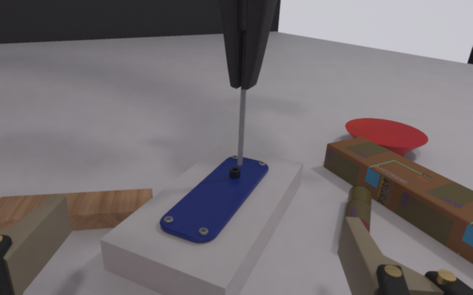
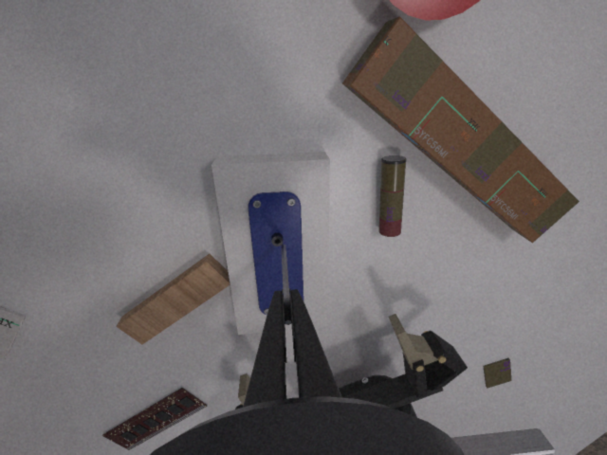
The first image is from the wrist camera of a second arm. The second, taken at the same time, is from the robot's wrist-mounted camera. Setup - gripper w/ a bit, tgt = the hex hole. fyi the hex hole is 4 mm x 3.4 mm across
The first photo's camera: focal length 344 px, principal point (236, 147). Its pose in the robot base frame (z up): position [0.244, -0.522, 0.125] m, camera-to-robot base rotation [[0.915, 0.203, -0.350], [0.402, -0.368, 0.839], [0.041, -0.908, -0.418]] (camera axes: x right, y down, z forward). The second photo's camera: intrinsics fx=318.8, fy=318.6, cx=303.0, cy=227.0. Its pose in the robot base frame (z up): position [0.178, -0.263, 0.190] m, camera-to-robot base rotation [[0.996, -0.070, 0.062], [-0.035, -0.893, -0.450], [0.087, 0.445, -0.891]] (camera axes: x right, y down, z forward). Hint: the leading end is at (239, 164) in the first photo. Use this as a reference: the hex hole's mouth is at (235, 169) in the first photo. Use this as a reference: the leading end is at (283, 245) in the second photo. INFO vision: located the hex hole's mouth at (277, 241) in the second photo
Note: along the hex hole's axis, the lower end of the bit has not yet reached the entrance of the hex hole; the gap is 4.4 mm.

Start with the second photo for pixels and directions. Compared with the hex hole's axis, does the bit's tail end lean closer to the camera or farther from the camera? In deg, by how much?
0 deg

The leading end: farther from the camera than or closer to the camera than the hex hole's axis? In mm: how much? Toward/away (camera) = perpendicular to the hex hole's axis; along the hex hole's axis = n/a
0.7 mm farther

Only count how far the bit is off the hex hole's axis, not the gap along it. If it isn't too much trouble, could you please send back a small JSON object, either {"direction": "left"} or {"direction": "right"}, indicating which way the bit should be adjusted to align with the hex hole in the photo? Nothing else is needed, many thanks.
{"direction": "left"}

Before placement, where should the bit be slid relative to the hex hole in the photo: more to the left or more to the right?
It should be slid more to the left.

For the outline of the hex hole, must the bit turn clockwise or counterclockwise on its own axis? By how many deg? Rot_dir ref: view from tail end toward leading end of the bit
Can't tell exactly from this view: somewhere between 22 deg clockwise and 28 deg counterclockwise. I'd look again from closer, or from another side.
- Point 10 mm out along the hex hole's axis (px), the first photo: (235, 154)
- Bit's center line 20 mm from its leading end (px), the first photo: (241, 133)
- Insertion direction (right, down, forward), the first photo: [-0.04, 0.91, 0.42]
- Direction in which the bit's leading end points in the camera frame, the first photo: [-0.04, 0.91, 0.42]
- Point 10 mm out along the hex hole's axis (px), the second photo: (277, 250)
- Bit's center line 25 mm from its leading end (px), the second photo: (284, 270)
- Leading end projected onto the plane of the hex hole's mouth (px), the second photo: (283, 242)
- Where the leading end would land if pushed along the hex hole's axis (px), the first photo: (239, 171)

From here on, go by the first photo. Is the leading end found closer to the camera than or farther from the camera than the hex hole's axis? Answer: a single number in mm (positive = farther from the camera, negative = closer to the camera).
-1.9
